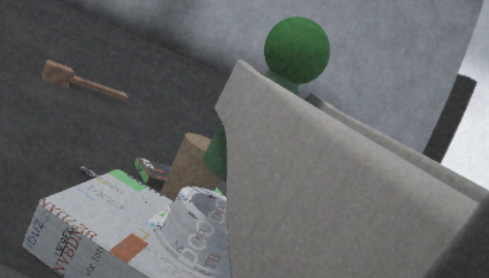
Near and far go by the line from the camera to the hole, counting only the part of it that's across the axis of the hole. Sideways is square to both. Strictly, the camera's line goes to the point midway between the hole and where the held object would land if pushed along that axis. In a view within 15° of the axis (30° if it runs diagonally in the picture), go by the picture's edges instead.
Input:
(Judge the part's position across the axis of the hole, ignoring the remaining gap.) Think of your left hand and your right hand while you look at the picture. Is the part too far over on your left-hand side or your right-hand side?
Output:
It's too far over on the left-hand side.

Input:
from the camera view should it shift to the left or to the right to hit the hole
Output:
to the right

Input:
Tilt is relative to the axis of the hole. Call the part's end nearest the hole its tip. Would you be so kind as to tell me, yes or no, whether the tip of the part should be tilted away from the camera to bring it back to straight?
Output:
No

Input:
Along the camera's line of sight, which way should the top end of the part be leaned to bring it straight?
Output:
Away from the camera

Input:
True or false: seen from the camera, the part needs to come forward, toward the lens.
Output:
False
